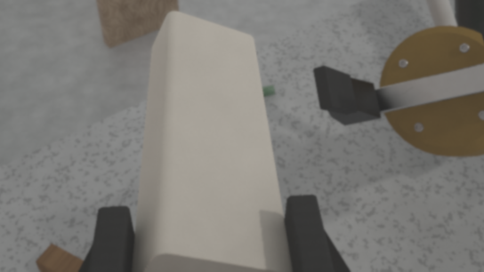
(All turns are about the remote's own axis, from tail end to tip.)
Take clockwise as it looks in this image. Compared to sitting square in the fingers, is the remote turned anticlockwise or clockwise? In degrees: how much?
Clockwise, 24 degrees
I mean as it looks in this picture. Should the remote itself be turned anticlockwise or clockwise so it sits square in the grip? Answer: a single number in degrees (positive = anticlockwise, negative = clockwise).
24
